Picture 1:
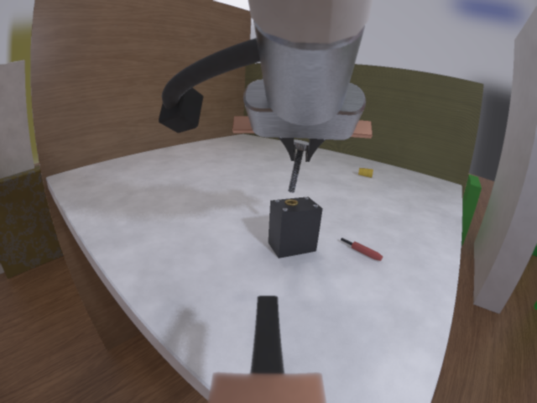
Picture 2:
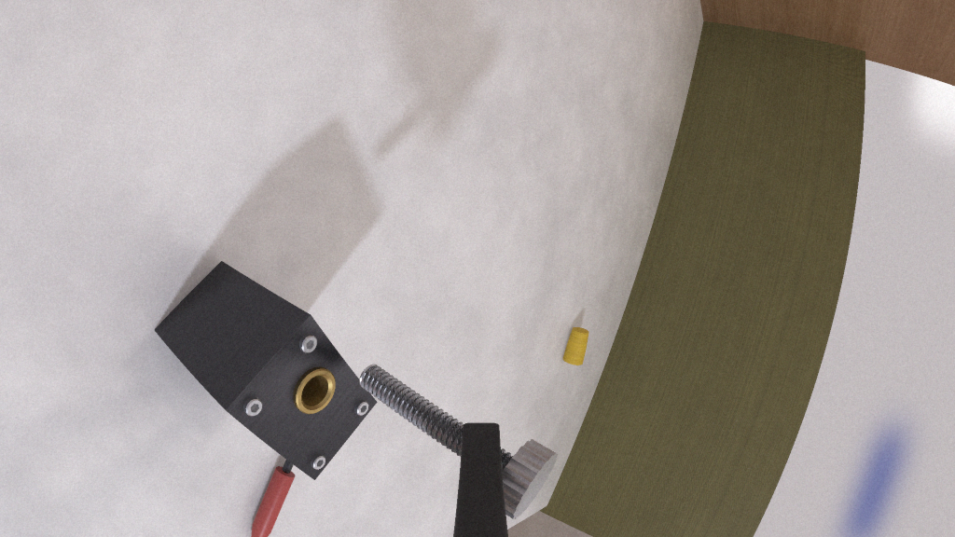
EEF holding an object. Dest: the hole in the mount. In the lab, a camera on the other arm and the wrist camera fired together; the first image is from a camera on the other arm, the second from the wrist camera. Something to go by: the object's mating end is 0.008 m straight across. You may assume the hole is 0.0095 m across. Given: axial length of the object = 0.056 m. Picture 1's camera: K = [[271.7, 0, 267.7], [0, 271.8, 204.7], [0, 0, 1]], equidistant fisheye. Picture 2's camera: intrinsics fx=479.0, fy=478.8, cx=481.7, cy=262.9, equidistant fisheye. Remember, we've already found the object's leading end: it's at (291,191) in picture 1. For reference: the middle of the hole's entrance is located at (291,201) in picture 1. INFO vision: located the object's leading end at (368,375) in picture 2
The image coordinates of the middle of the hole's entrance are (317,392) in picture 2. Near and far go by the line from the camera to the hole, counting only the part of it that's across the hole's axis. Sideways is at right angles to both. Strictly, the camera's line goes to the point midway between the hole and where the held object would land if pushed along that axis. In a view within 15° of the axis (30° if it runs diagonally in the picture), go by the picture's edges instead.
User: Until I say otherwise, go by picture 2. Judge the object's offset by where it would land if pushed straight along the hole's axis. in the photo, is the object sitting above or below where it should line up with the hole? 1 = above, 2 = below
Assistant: 1

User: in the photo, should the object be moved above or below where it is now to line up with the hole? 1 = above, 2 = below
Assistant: 2

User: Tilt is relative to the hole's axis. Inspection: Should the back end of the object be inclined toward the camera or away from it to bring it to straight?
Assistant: The back end should be inclined 6° toward the camera.

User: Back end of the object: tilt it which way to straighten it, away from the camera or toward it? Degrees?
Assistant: Toward the camera, 6°

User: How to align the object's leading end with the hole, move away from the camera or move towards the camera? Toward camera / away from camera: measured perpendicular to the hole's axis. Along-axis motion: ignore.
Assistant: towards

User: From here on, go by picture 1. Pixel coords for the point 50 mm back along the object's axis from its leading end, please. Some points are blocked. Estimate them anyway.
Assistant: (300,147)

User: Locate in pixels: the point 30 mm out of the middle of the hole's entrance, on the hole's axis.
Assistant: (293,174)

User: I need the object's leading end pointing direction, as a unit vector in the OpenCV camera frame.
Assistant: [-0.17, 0.89, 0.41]

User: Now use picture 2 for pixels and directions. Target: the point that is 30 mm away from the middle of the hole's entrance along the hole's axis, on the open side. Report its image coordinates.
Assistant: (394,444)

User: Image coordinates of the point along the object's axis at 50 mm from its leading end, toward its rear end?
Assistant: (514,473)

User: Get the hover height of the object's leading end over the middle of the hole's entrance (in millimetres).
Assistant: 6.0 mm

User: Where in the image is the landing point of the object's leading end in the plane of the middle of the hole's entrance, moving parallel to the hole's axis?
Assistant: (354,366)

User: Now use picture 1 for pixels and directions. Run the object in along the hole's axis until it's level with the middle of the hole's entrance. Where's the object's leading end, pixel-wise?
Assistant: (290,196)

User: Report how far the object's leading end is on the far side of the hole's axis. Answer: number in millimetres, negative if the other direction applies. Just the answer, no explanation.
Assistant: +14.3
